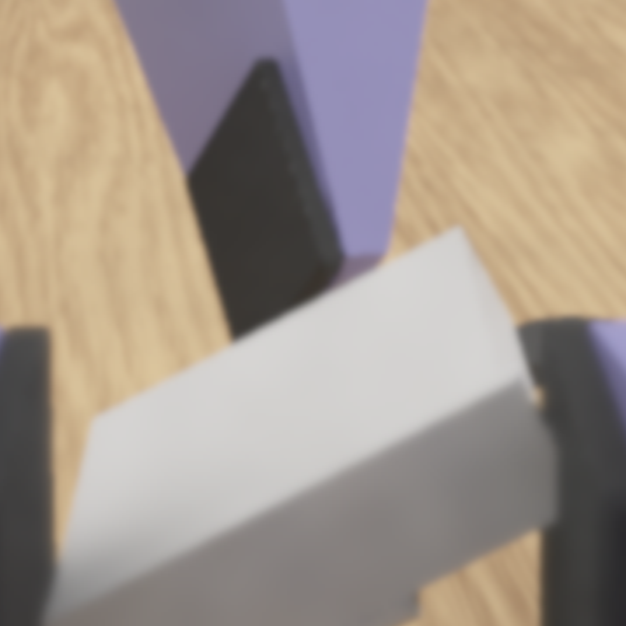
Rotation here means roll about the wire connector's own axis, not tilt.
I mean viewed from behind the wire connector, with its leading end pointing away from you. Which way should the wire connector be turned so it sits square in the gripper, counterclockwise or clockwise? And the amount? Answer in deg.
clockwise, 28°
